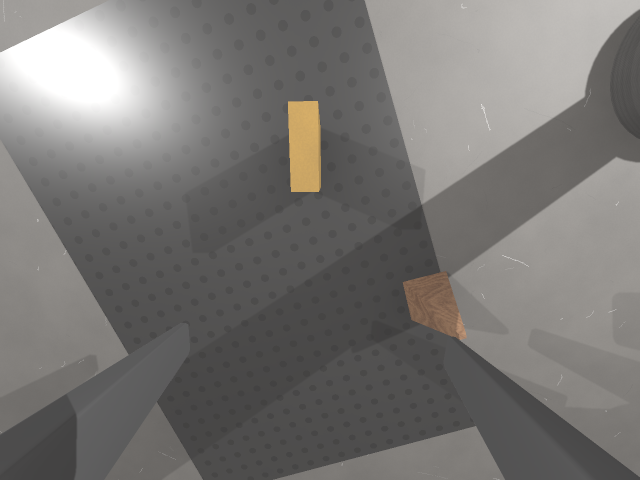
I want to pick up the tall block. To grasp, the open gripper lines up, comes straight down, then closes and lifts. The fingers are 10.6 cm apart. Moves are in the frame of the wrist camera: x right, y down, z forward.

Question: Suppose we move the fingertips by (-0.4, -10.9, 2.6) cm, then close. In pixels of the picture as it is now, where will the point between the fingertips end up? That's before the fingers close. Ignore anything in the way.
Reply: (310, 110)

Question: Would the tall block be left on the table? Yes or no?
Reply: No

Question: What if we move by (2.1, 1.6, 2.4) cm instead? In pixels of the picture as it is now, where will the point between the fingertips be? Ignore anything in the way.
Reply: (359, 355)

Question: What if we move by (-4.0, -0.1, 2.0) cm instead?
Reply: (234, 325)
